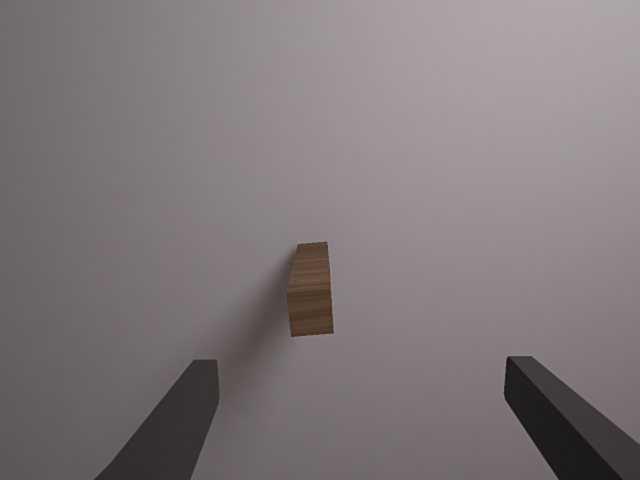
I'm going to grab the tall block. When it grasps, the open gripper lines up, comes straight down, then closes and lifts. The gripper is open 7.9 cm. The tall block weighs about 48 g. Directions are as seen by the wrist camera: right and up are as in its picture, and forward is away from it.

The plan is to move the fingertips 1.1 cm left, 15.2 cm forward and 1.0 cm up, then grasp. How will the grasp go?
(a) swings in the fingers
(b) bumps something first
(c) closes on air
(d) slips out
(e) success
e
